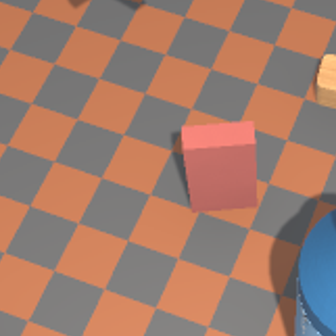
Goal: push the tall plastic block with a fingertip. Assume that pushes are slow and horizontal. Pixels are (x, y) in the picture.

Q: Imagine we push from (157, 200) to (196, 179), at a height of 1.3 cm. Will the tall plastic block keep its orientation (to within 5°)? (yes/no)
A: no
